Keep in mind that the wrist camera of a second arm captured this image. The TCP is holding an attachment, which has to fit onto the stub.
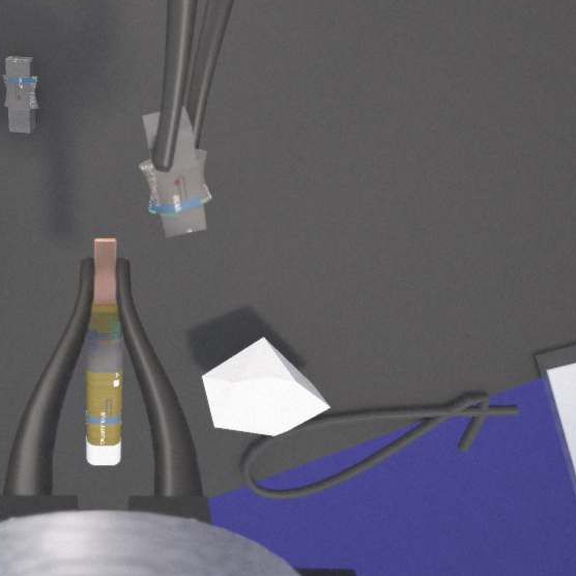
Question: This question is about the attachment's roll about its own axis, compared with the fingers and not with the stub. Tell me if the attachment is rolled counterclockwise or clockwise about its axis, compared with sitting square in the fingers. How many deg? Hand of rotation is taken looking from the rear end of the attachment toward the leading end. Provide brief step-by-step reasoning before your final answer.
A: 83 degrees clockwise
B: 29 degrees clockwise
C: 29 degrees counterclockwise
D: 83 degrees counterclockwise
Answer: Across its leading end, its midline runs from (162, 230) to (204, 221)
Square in the fingers, that would run from (164, 222) to (204, 228)
So it's rolled about 29° counterclockwise
So: C
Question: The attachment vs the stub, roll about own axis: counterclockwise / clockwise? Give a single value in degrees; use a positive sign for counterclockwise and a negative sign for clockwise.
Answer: 3
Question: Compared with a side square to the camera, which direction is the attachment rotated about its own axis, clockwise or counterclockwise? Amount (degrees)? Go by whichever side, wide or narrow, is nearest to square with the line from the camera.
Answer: Counterclockwise, 4 degrees
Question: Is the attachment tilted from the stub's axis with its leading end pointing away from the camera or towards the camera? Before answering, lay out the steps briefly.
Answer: If it were straight, the attachment would be seen about 63° from end-on
It's seen about 48° from end-on
Its rear end leans 63 - 48 = 15° towards the camera, so its leading end points away from the camera
So: Away
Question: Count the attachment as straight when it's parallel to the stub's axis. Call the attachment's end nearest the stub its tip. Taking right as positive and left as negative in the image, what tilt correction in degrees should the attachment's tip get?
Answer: -11°
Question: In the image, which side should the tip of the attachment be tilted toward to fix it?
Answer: Left
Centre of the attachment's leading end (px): (183, 225)
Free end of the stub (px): (105, 238)
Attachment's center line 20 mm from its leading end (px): (175, 177)
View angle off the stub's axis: 61 degrees
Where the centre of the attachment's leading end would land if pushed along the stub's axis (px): (182, 241)
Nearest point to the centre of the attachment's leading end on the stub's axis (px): (105, 223)
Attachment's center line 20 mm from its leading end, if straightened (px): (188, 167)
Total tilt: 19 degrees
